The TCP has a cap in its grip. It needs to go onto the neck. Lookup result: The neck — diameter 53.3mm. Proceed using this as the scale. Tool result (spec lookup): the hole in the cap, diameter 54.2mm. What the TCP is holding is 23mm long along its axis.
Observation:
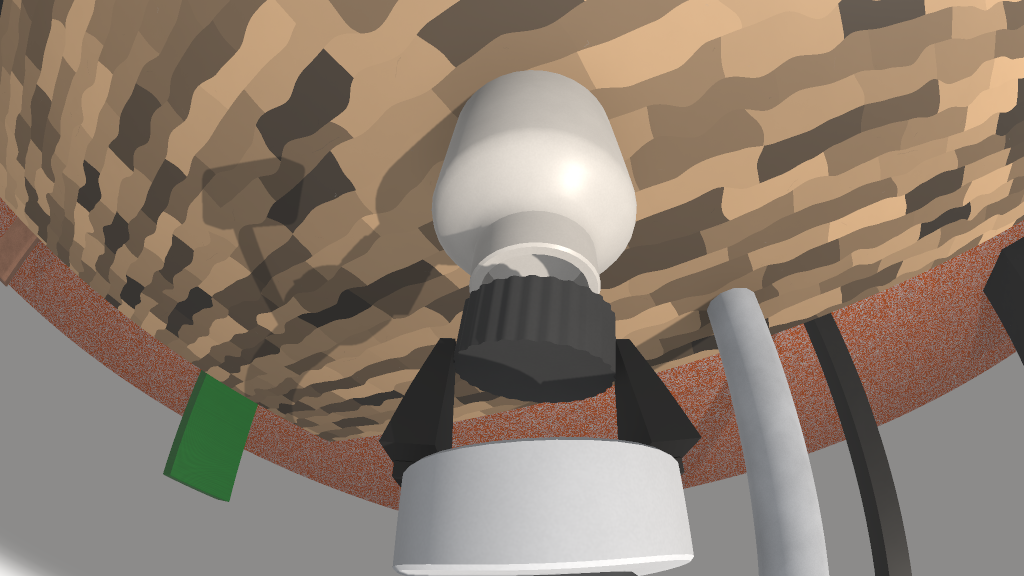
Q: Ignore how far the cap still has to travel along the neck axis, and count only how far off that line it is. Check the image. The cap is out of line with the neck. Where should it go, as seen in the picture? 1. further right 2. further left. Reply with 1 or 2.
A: 2
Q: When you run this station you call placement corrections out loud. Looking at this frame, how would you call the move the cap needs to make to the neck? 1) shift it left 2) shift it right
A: 1
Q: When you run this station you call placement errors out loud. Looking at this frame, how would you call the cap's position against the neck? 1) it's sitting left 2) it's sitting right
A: 2
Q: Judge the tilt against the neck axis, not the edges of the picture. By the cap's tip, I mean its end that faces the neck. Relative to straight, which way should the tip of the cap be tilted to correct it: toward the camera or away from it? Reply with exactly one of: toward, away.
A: away
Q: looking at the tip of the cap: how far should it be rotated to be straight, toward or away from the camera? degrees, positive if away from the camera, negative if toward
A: +7°
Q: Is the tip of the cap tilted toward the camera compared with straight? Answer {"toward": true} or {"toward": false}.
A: {"toward": true}
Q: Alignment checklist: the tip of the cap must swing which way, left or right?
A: left
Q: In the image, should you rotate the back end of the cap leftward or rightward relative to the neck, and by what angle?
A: Rightward, 5°
